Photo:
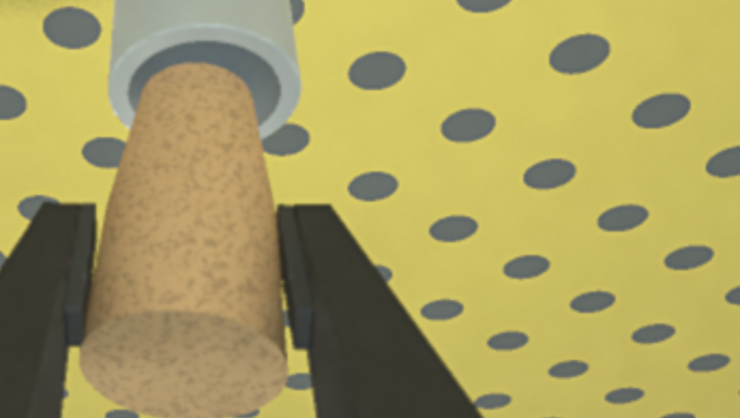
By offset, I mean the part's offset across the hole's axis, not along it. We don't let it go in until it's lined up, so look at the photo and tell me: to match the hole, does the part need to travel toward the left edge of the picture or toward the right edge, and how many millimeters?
Toward the right edge, 1 mm
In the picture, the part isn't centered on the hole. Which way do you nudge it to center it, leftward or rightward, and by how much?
Rightward, 1 mm
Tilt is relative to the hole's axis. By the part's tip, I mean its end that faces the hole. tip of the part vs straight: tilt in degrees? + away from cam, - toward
+4°
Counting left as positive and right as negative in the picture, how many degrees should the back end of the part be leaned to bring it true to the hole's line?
-3°
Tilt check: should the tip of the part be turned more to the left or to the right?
left
